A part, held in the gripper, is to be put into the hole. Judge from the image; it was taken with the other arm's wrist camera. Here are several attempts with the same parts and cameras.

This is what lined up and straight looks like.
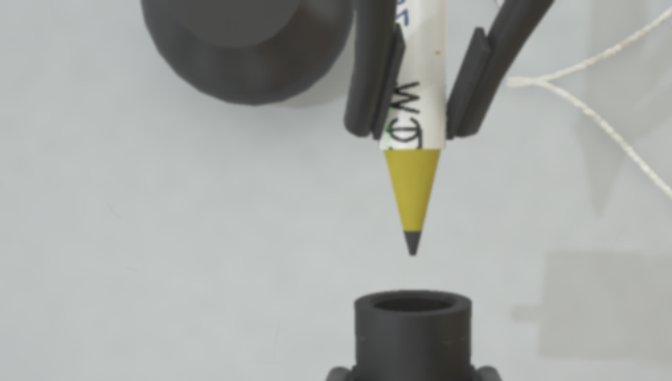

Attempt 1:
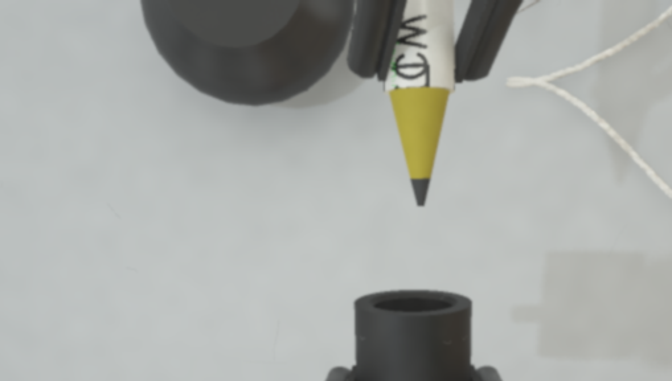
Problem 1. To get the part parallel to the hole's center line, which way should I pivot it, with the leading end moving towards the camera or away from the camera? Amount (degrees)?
away, 3°
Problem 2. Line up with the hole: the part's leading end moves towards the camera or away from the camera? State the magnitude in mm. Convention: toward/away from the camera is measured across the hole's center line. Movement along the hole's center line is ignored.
away, 6.3 mm
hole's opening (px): [413, 301]
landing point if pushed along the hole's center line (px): [421, 307]

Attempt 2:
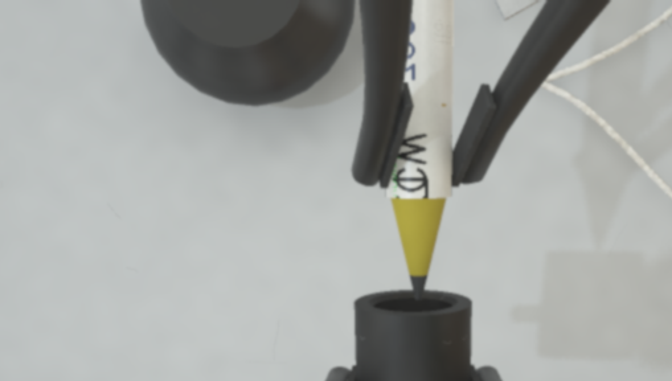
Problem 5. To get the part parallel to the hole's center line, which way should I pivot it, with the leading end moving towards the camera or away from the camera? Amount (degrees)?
0°
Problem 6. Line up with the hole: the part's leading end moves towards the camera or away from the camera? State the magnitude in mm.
towards, 0.4 mm
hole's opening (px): [413, 301]
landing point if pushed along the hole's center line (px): [418, 301]

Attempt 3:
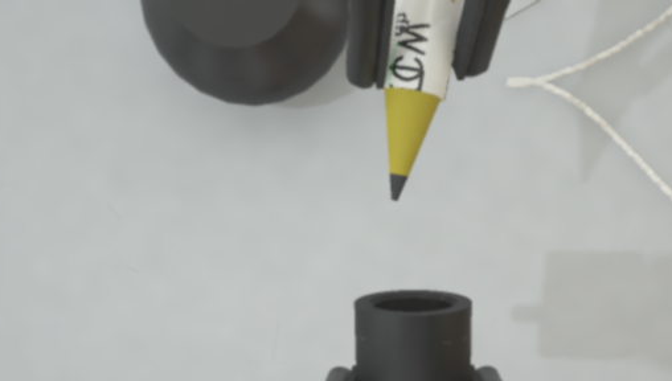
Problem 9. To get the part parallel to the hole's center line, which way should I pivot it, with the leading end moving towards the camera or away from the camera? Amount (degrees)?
away, 3°
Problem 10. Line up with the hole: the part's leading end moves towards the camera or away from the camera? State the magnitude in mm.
towards, 2.8 mm
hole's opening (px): [413, 301]
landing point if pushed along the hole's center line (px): [395, 299]

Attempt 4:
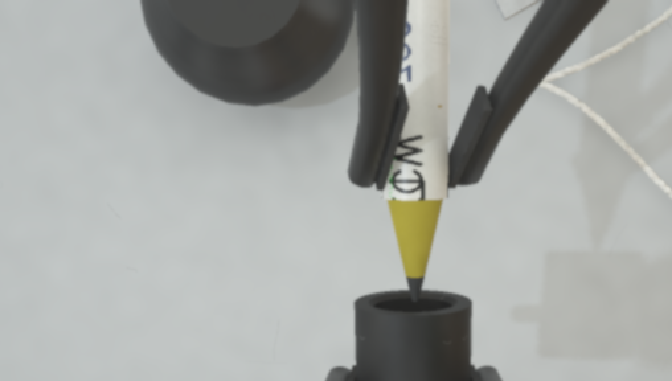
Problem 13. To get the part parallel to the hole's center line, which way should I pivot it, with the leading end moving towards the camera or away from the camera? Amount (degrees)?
0°
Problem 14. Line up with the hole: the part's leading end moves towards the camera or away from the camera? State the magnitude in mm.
0.0 mm
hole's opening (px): [413, 301]
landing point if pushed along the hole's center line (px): [415, 301]

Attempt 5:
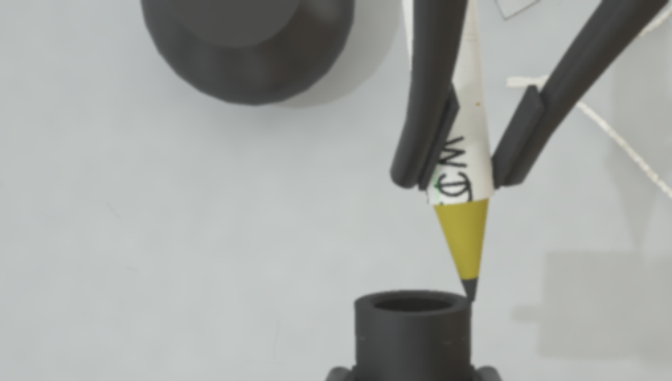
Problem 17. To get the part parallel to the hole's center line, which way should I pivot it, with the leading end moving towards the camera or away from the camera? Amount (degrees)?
towards, 2°
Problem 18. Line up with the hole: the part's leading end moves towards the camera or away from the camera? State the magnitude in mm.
away, 0.7 mm
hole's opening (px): [413, 301]
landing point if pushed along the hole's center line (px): [471, 302]

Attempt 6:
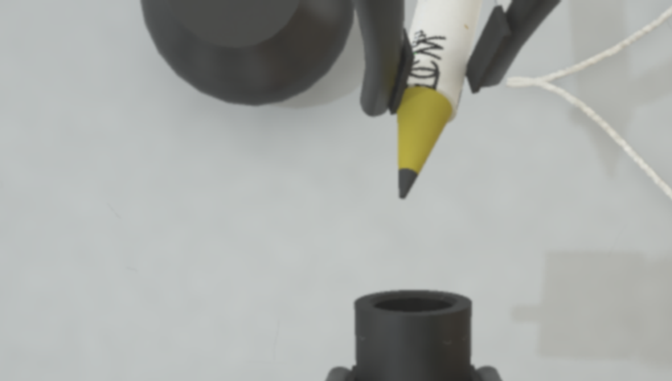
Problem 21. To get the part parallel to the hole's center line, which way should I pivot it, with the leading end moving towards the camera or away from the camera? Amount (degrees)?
away, 33°
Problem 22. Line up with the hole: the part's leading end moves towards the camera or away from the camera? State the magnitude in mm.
away, 7.7 mm
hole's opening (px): [413, 301]
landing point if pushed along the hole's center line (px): [403, 308]

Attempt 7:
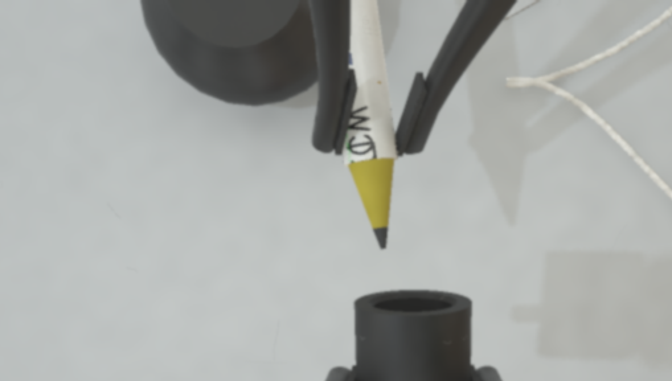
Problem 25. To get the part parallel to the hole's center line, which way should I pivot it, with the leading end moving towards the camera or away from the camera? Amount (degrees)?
away, 7°
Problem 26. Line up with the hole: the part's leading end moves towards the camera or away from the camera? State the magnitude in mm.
towards, 31.7 mm
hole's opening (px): [413, 301]
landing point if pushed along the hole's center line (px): [383, 277]
